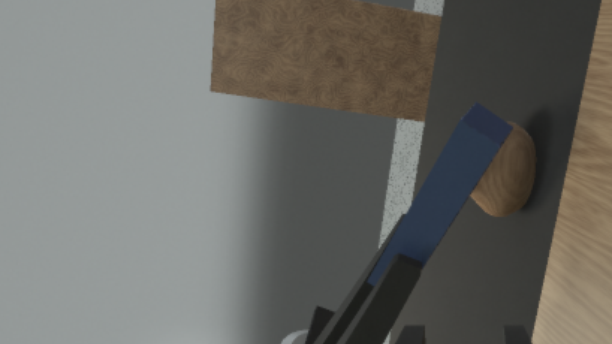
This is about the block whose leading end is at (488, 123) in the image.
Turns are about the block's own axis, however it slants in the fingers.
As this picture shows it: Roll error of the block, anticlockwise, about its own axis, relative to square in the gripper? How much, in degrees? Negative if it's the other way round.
-19
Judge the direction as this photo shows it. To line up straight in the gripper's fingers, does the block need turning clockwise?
No
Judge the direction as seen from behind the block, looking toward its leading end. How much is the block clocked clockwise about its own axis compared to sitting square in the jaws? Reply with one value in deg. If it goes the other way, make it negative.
-19
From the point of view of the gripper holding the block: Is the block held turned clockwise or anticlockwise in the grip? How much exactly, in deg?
19° anticlockwise
